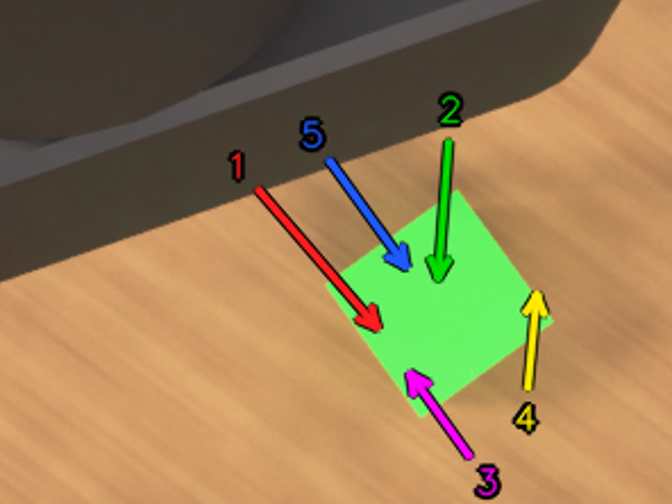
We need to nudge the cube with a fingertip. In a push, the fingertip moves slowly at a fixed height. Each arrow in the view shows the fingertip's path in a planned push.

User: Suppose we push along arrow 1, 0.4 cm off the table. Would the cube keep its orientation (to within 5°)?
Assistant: No
